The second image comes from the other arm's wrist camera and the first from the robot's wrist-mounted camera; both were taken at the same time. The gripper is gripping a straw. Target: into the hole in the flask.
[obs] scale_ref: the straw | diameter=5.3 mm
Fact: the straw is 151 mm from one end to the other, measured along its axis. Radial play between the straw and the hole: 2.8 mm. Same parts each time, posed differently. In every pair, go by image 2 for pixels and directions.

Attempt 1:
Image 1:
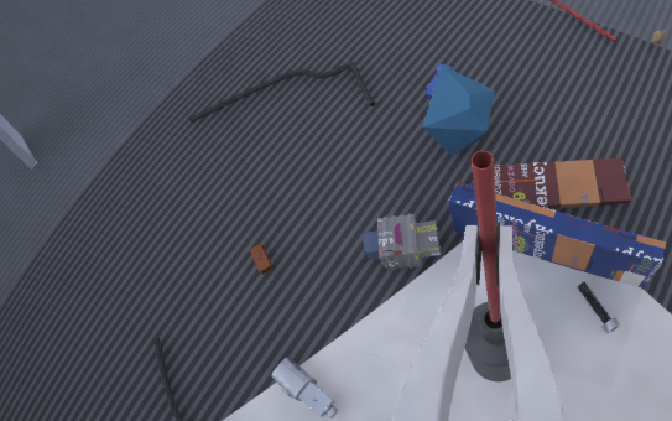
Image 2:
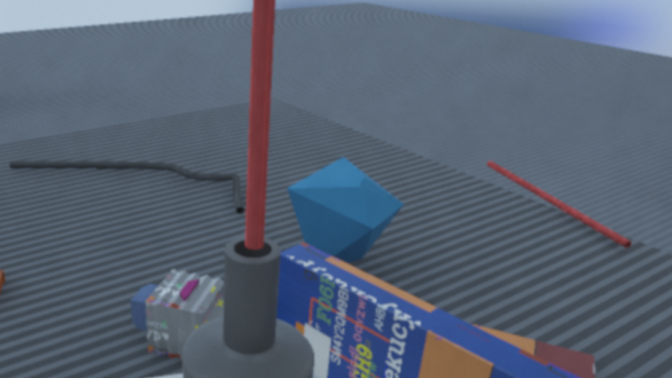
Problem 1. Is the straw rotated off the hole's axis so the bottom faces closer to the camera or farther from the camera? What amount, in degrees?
0 degrees

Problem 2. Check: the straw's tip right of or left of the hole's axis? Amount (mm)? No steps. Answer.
right, 0.4 mm

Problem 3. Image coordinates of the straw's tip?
[254, 244]

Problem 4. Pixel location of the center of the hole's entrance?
[252, 248]

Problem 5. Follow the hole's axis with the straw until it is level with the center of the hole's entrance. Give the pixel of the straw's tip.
[254, 247]

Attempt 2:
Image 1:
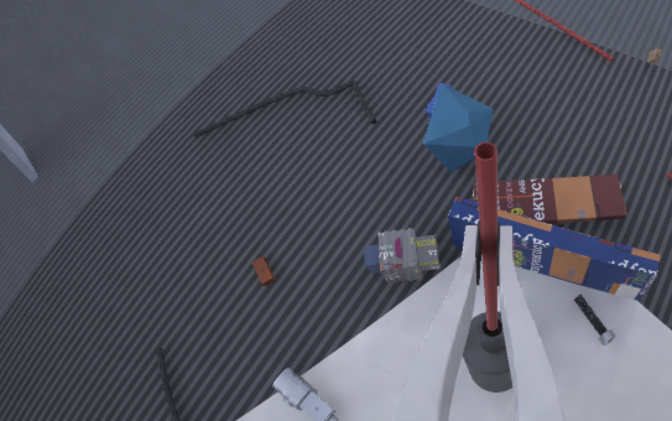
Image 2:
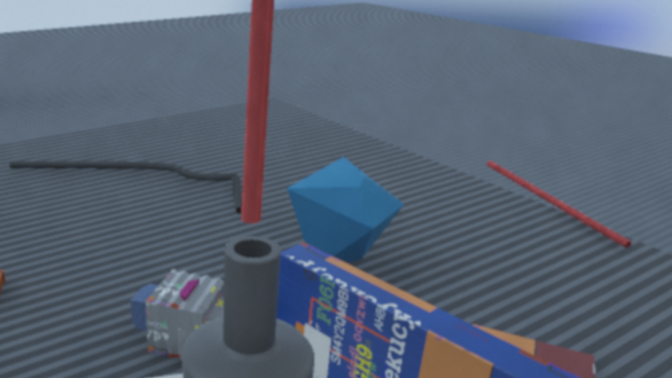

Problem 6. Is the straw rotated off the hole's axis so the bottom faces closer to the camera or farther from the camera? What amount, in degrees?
0 degrees

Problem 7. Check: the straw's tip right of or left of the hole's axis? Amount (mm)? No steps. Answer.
left, 0.7 mm

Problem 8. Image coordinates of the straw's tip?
[251, 219]

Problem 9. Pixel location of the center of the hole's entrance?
[252, 248]

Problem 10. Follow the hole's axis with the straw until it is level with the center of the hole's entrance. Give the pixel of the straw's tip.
[250, 251]

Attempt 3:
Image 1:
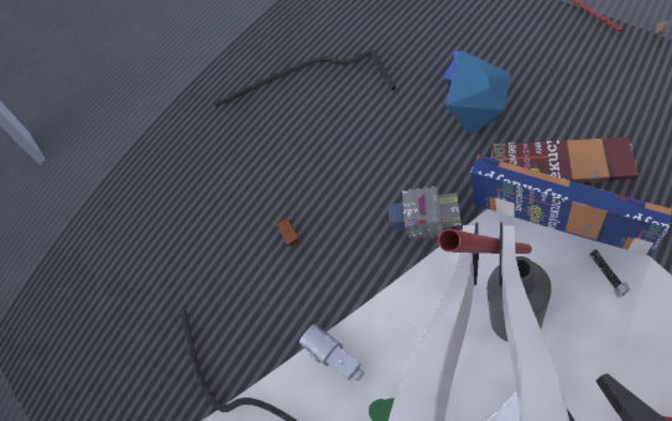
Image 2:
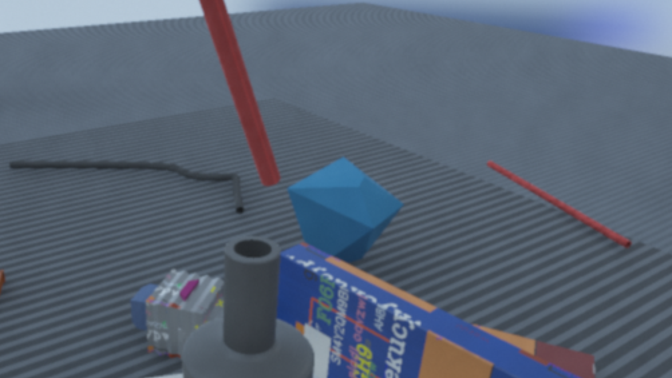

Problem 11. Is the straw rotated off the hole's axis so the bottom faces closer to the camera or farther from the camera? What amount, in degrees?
farther, 16 degrees

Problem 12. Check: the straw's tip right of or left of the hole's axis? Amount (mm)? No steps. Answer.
right, 4.2 mm

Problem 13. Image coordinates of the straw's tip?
[270, 179]

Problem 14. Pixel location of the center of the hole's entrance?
[252, 248]

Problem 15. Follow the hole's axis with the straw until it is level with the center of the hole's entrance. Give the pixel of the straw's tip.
[267, 245]

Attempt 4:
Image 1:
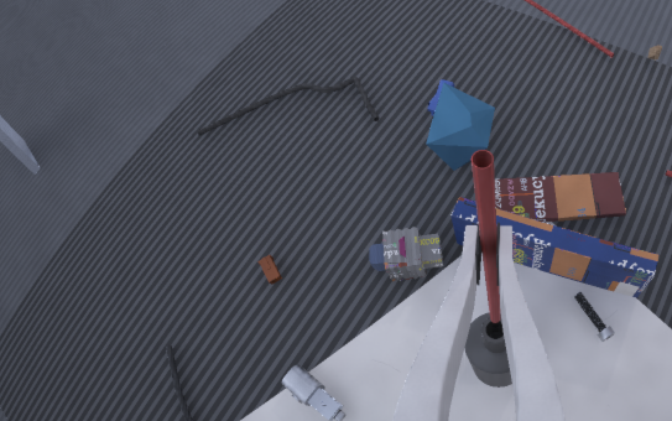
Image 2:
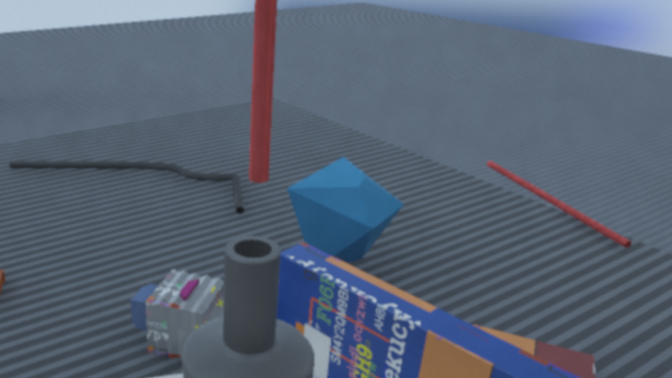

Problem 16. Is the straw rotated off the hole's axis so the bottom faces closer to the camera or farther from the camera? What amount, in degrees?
0 degrees

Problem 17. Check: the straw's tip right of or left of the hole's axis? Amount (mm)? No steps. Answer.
right, 0.9 mm

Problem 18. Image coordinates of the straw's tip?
[258, 178]

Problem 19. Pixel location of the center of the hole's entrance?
[252, 248]

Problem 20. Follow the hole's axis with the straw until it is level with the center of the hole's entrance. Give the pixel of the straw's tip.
[256, 246]

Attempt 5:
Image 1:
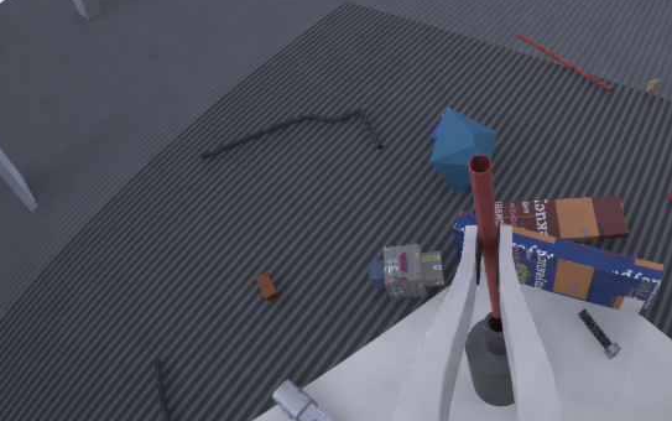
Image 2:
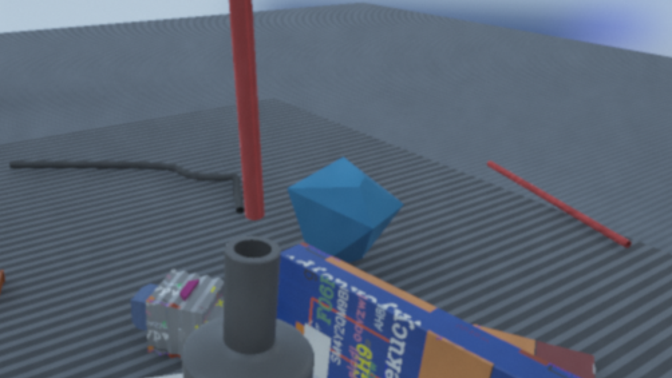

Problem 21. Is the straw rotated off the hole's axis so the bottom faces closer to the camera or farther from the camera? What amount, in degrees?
farther, 9 degrees

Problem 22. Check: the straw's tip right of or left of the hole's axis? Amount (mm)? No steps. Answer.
right, 0.3 mm

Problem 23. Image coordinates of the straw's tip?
[255, 214]

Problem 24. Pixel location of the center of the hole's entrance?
[252, 248]

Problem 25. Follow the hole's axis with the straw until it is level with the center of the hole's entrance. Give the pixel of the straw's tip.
[253, 246]
